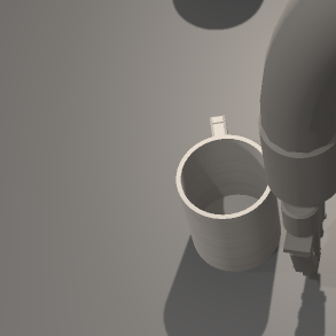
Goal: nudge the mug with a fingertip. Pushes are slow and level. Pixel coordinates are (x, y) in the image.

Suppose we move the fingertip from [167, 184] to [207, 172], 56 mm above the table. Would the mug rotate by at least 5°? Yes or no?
Yes
